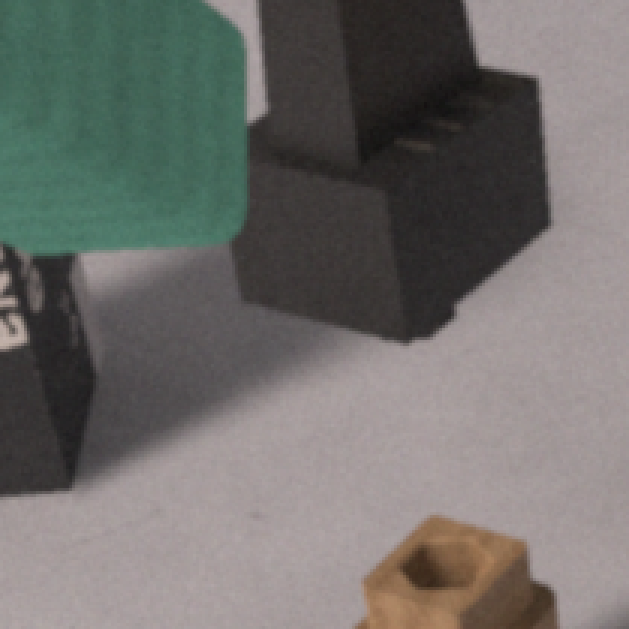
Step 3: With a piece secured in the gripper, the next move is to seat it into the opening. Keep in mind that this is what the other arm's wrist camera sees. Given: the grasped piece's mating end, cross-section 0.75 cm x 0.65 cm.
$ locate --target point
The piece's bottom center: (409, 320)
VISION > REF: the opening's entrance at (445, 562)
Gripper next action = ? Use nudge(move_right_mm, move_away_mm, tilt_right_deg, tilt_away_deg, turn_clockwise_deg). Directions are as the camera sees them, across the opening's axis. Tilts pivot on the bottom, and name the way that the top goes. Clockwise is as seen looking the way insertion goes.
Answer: nudge(-0.1, 0.0, 0, 0, 0)
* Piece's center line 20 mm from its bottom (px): (373, 74)
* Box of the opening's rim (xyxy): [402, 538, 488, 587]
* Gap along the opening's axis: 24 mm
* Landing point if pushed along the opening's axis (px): (446, 562)
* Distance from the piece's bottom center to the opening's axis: 0 mm
